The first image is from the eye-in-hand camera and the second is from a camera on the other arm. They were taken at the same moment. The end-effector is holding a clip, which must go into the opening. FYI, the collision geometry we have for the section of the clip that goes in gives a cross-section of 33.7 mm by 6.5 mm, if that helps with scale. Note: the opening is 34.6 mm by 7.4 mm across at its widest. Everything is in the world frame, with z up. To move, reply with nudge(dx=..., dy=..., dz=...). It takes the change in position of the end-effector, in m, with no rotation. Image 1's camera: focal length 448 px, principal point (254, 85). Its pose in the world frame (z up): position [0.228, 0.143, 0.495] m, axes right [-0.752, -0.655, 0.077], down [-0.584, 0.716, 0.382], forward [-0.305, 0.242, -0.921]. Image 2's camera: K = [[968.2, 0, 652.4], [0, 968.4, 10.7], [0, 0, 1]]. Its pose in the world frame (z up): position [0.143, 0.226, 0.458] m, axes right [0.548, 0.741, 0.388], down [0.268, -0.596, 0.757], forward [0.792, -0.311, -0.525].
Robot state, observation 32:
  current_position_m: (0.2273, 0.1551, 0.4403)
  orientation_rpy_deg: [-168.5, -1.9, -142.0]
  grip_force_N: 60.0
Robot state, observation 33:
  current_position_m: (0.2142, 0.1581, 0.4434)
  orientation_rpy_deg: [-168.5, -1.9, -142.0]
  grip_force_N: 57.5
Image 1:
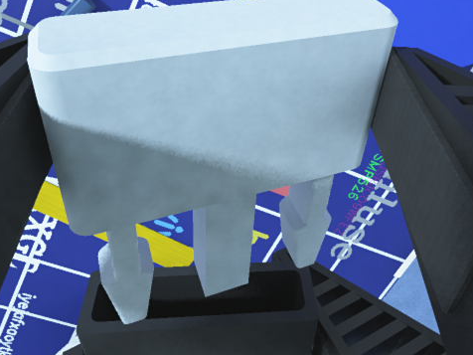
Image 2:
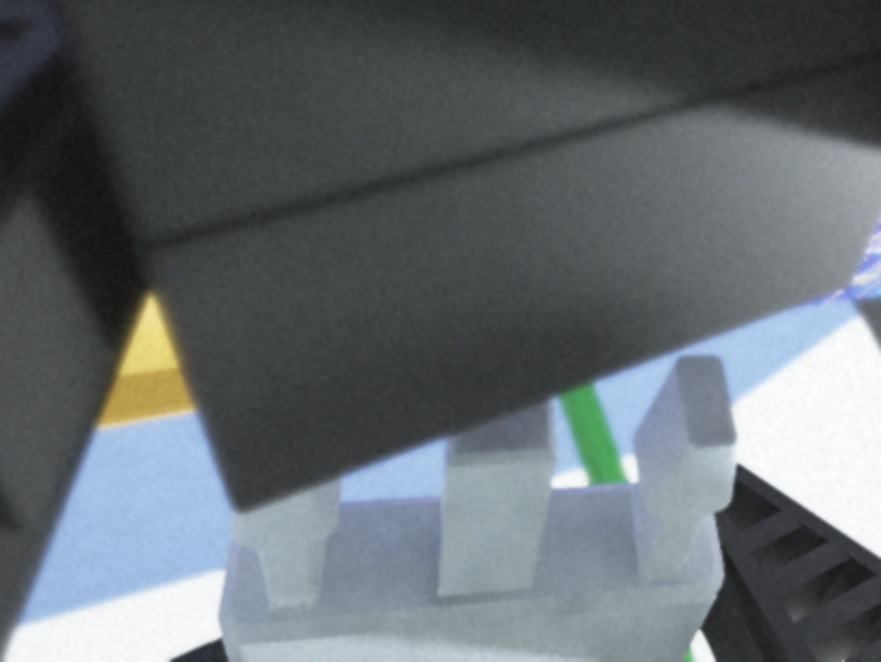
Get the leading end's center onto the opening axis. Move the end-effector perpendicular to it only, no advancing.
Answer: nudge(dx=0.0028, dy=0.0021, dz=-0.0014)
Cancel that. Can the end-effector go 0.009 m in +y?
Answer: nudge(dx=0.0000, dy=0.0090, dz=0.0000)
